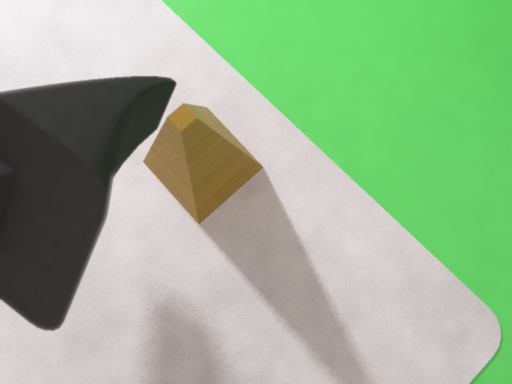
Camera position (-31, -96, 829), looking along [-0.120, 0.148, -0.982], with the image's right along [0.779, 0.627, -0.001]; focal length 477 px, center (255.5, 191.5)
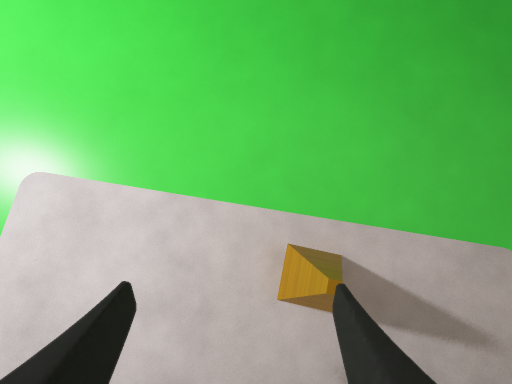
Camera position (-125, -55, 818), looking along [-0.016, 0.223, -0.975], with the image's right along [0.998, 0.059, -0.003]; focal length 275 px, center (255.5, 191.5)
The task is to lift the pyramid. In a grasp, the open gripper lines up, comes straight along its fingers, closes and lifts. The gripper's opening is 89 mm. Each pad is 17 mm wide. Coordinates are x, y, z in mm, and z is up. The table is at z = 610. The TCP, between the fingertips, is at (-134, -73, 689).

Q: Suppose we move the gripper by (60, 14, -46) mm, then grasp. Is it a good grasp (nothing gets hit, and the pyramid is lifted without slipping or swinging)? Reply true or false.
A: true

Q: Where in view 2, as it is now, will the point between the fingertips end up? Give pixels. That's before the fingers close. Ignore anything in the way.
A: (338, 266)

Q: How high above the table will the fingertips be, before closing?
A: 33 mm

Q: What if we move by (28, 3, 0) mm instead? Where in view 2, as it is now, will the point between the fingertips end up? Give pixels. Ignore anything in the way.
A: (297, 291)

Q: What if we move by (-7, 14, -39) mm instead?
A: (229, 260)

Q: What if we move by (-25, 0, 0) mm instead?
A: (179, 292)

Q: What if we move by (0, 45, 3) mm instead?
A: (240, 196)
